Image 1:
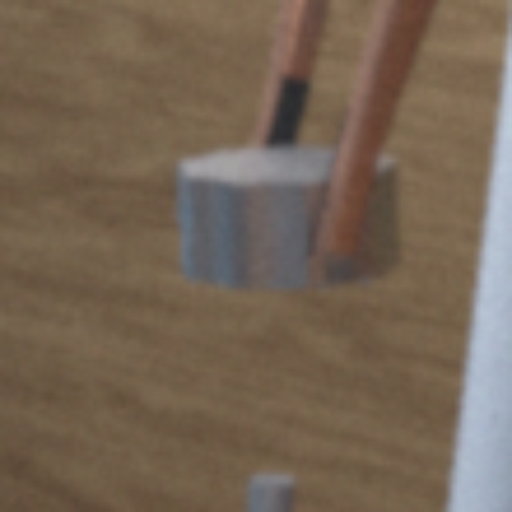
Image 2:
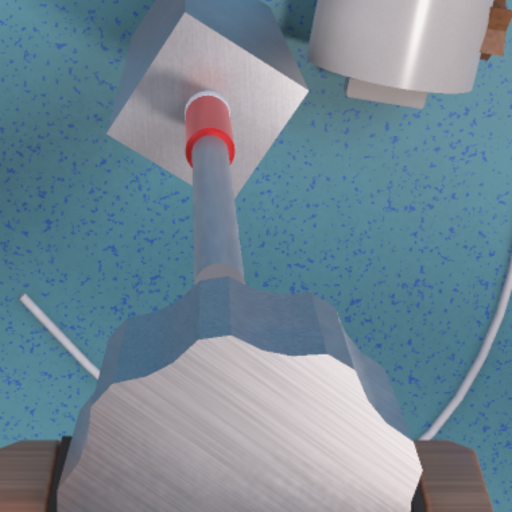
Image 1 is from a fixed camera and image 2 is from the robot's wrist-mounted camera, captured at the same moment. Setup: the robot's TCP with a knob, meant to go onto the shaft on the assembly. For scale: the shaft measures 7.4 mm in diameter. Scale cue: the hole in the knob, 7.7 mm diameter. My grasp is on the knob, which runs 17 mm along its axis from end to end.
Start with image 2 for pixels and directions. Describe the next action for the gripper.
Tilt the knob's tail end 6° to the far side, pivoting on its leading end. Move the knob 0.8 mm left and 1.2 mm to the near side. Then guide it straight on.
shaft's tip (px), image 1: (273, 479)
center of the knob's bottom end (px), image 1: (289, 268)
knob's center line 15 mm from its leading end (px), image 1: (286, 177)
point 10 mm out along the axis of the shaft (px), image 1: (276, 418)
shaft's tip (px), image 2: (219, 286)
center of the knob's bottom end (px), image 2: (237, 426)
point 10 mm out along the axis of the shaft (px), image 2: (222, 318)
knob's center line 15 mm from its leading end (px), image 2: (240, 498)
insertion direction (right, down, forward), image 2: [-0.03, -0.26, 0.96]
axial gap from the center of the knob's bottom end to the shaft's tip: 34.3 mm
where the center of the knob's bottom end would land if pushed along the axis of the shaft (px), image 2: (226, 293)
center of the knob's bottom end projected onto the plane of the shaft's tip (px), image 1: (277, 478)

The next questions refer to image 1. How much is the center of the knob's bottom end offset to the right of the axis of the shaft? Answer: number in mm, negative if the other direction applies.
0.8
